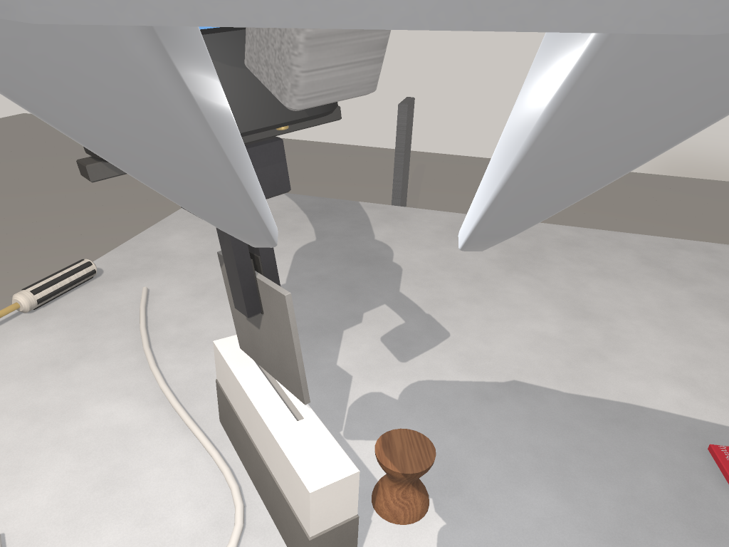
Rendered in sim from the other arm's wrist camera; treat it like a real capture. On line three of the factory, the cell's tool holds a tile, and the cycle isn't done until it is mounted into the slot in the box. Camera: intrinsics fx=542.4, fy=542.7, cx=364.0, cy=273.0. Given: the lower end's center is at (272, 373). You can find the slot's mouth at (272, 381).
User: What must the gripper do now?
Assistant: Tilt the tile's upper end 8 degrees right, pivoting on its lower end. Twist it 7 degrees clockwise, as seen from its upper end. Then push it straight in.
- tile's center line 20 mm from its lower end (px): (265, 339)
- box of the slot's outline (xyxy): [246, 347, 304, 421]
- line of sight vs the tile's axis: 54 degrees
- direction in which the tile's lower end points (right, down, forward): [0.09, 0.89, 0.45]
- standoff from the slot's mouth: 5 mm
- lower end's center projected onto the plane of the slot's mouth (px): (272, 381)
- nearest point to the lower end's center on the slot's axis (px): (272, 373)
